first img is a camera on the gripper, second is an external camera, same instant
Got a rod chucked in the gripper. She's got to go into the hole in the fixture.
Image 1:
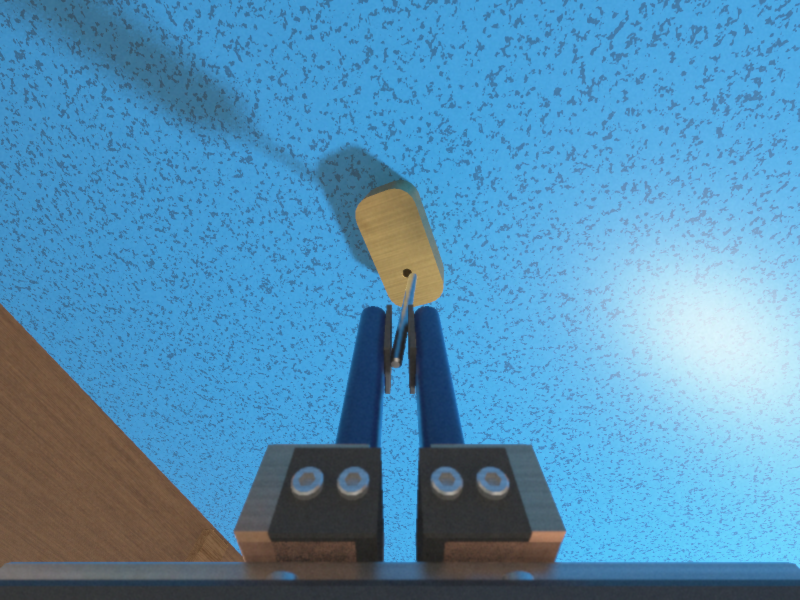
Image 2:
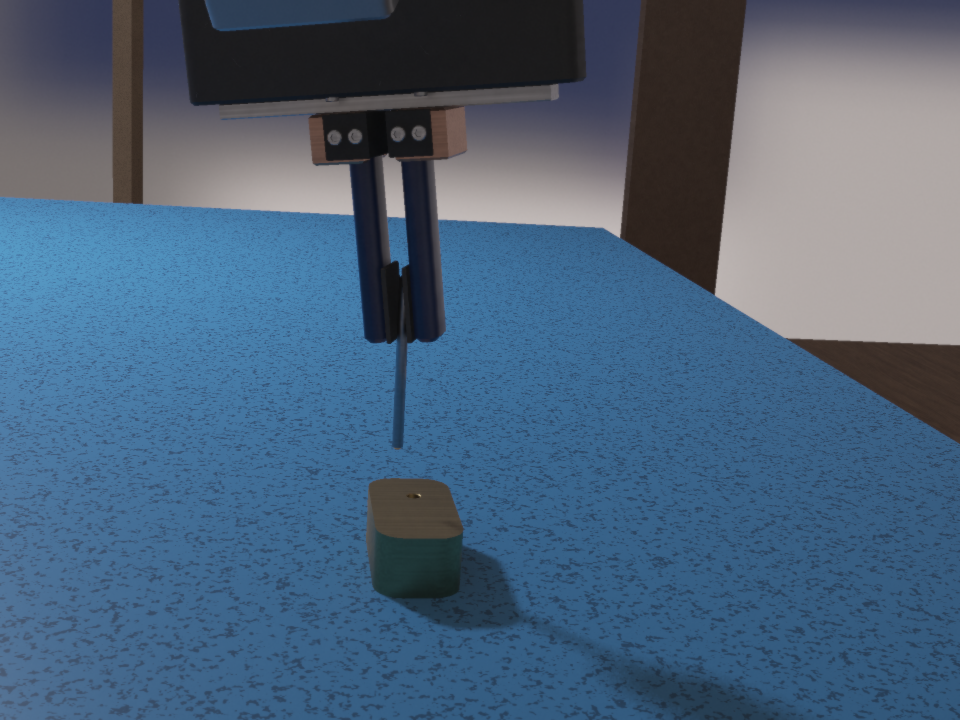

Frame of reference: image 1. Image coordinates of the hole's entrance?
(407, 273)
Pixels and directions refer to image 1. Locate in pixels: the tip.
(413, 276)
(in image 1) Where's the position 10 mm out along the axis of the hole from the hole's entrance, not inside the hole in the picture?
(405, 281)
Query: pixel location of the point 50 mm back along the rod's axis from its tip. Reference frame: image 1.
(402, 330)
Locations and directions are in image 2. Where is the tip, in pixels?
(397, 448)
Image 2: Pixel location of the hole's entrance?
(413, 495)
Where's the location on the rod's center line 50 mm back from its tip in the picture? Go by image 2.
(402, 326)
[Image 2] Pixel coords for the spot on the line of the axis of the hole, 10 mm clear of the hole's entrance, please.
(414, 472)
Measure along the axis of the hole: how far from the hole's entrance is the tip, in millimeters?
22.4 mm
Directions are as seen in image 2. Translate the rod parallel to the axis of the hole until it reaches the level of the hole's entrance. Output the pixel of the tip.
(394, 500)
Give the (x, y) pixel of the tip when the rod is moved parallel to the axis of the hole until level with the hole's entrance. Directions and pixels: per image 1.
(416, 259)
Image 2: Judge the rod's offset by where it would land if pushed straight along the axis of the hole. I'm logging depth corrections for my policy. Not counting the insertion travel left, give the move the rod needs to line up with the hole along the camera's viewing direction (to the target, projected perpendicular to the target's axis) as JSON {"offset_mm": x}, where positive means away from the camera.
{"offset_mm": 7.3}
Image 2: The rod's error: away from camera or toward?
Toward the camera.
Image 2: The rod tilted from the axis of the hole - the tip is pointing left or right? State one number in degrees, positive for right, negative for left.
0
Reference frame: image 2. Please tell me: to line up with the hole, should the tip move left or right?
right
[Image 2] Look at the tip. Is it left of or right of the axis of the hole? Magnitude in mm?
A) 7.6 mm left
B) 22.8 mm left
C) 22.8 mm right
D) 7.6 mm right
A
